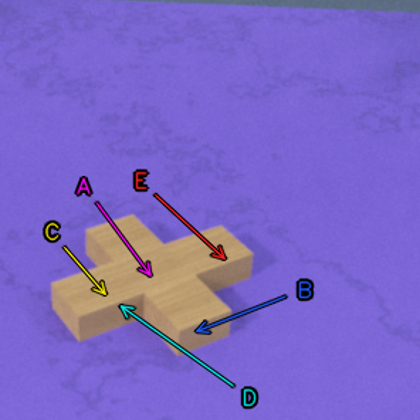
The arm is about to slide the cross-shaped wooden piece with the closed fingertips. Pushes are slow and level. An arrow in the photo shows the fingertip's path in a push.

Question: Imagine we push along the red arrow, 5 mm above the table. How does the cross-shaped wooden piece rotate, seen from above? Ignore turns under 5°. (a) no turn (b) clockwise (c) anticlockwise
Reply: b
